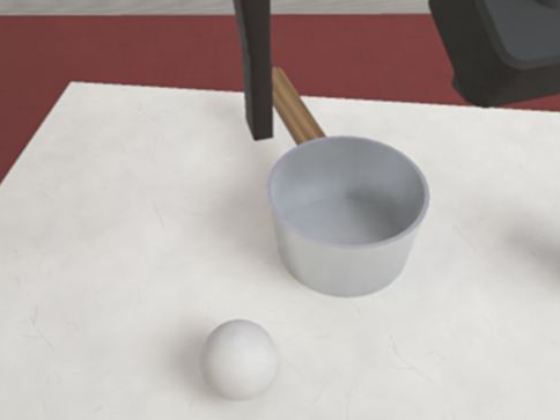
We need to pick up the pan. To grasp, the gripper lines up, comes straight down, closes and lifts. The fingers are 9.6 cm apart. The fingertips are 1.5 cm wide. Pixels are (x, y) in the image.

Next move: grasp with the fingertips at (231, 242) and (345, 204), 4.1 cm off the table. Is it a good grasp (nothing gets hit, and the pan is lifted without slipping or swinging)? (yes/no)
yes
